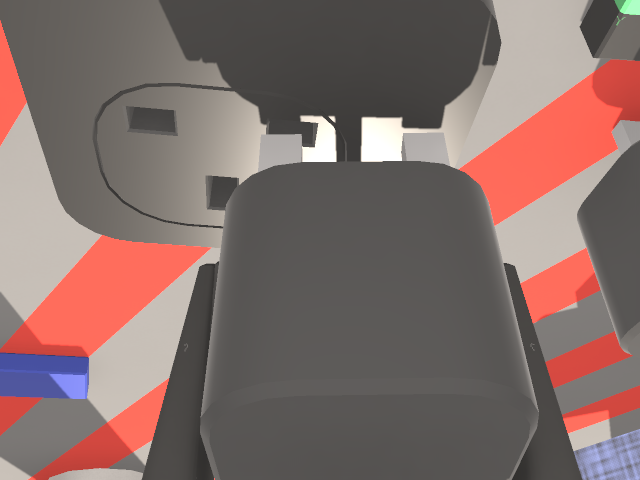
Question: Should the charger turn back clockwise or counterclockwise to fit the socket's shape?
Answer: clockwise
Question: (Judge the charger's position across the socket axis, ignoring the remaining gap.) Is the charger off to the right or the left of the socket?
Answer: It's off to the right.
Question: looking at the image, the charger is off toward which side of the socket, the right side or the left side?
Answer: the right side
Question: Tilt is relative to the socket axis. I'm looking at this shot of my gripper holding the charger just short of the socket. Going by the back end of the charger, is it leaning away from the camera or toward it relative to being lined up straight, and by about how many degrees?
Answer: Toward the camera, 7°
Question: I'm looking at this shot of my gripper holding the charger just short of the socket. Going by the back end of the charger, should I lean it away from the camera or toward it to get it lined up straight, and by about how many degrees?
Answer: Away from the camera, 7°
